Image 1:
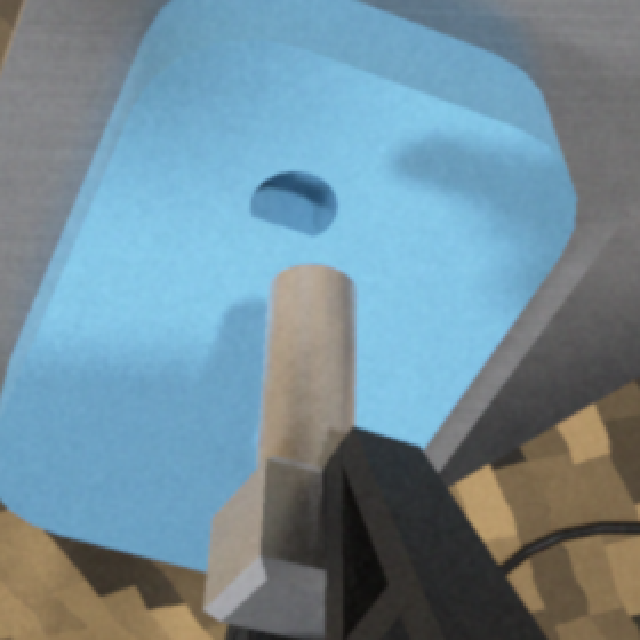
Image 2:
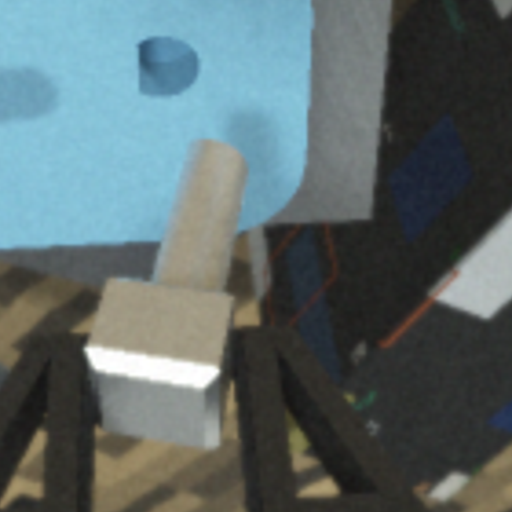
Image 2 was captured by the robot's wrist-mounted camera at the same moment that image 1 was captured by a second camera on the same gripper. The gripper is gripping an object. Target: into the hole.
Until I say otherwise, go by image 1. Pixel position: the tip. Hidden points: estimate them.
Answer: (313, 286)

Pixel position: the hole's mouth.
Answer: (294, 207)

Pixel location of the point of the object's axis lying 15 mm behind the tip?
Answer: (306, 450)

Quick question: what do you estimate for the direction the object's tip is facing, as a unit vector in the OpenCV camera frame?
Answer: [0.04, -0.75, 0.66]

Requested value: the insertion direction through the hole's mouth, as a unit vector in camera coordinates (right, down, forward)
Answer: [-0.02, -0.58, 0.82]

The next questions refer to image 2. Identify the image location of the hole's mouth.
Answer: (161, 67)

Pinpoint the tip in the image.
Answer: (211, 164)

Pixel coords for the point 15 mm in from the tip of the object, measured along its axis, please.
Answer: (181, 285)

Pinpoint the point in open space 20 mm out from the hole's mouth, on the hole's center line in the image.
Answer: (168, 196)

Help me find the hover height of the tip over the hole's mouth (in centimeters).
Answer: 1.63

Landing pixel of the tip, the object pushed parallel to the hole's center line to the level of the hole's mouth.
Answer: (201, 62)

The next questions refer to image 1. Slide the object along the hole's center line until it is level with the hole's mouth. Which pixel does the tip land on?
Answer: (308, 171)

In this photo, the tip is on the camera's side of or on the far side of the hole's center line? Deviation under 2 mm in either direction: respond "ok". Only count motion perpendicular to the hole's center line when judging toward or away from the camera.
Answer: Camera's side

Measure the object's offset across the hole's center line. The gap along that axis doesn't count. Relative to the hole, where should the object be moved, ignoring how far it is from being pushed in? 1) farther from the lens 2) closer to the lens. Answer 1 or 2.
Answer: 1

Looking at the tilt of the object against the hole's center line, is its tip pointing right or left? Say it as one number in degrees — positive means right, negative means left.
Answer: 4

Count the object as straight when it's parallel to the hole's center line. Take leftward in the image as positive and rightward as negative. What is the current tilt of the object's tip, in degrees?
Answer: -4°

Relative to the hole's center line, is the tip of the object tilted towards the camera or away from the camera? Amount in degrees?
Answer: 13° towards

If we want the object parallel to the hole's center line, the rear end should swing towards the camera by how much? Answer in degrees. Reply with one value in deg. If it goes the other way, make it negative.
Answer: 13
